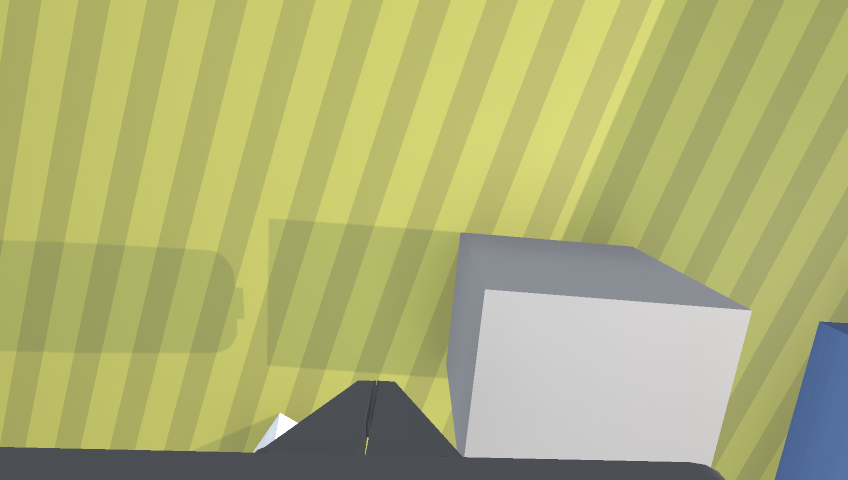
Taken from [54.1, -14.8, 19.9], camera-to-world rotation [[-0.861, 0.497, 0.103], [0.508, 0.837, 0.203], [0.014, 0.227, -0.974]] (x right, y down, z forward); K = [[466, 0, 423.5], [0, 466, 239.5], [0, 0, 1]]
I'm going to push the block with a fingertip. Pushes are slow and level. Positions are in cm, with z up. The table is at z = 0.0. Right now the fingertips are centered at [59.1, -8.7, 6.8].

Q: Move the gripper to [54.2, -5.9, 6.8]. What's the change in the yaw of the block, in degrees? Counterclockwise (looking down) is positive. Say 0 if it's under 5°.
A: 0

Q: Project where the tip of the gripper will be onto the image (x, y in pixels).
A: [559, 385]

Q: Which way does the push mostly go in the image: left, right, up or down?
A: right

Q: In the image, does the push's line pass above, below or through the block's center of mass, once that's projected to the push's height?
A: Through it

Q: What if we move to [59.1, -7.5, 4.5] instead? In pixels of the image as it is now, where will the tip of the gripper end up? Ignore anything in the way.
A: [400, 380]

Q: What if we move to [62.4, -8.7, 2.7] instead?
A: [316, 370]

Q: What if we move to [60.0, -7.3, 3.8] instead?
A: [384, 384]

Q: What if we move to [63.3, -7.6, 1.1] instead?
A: [321, 381]

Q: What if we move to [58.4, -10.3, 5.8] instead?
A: [372, 322]

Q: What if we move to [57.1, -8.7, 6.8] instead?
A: [433, 356]

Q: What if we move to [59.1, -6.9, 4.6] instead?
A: [408, 394]
